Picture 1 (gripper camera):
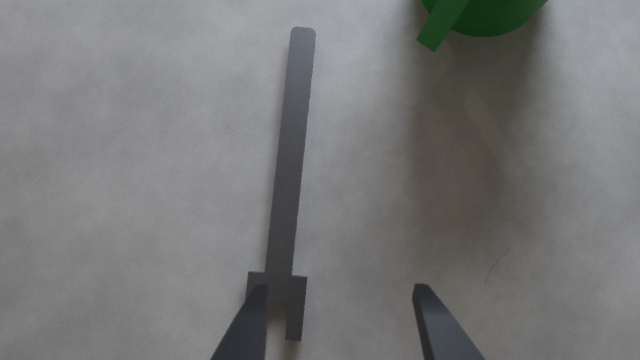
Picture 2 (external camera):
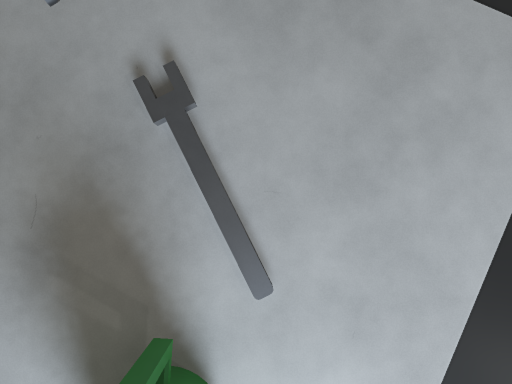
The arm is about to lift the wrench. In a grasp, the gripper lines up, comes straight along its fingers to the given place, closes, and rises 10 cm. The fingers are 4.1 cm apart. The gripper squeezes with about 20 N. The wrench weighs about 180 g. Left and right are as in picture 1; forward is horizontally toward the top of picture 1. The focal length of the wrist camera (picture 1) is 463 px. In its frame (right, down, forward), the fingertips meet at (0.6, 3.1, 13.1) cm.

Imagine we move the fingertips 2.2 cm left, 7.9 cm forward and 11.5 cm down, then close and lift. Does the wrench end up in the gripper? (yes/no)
yes

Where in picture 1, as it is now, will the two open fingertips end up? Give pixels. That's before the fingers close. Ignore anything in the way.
(247, 121) and (322, 121)

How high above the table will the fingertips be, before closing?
0.9 cm

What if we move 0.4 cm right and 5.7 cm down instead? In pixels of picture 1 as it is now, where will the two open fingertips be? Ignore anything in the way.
(290, 275) and (391, 274)

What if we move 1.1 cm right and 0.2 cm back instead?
(309, 296) and (453, 295)

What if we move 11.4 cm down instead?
(286, 266) and (364, 266)

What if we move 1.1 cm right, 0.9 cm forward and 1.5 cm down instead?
(306, 256) and (434, 256)

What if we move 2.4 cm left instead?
(183, 290) and (329, 290)
